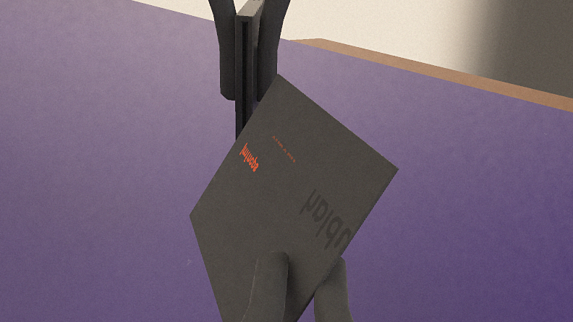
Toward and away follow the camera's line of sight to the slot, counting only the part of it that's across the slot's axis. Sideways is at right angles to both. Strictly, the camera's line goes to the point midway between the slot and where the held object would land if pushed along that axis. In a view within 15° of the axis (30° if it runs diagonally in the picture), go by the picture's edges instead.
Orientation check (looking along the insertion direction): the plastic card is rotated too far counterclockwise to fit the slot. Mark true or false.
False
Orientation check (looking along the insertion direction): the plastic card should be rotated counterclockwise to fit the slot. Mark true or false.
True
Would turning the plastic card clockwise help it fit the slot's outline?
No.
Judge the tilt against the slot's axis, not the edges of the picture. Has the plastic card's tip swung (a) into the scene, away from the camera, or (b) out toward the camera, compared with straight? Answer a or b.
a
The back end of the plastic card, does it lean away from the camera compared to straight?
No
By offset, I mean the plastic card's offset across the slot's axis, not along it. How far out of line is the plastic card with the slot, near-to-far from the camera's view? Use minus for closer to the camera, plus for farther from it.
+10 mm
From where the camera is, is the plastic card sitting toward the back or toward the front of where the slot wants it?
back
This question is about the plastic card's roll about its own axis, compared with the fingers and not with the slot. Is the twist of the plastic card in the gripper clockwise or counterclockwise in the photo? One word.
clockwise
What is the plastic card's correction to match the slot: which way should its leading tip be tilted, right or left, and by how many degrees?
Right, 16 degrees
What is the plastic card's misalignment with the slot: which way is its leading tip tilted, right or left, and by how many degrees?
Left, 16 degrees
